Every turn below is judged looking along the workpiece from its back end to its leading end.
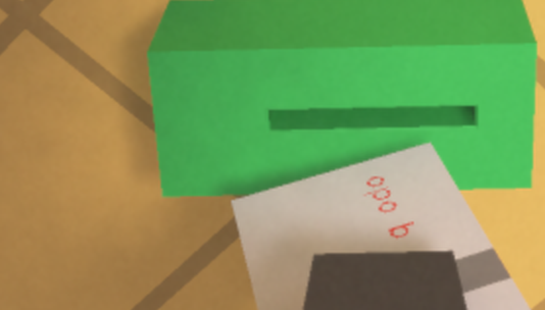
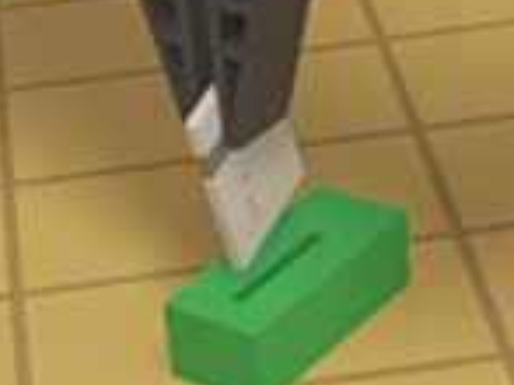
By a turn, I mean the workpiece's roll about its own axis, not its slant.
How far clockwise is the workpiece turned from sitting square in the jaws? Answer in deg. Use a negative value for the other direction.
-8
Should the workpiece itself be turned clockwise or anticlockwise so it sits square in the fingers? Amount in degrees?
8° clockwise
